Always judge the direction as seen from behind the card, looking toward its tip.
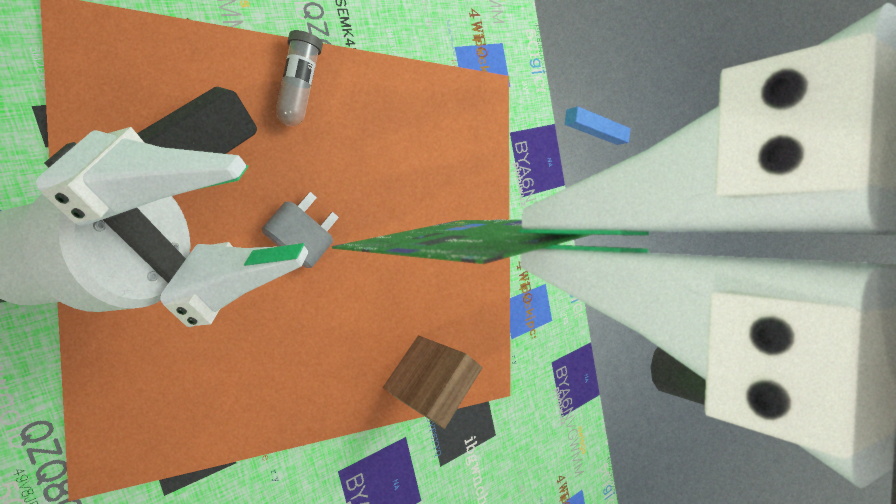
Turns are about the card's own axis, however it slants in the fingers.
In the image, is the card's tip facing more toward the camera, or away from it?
away
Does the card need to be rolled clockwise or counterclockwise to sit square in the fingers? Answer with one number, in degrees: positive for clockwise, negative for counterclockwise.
12
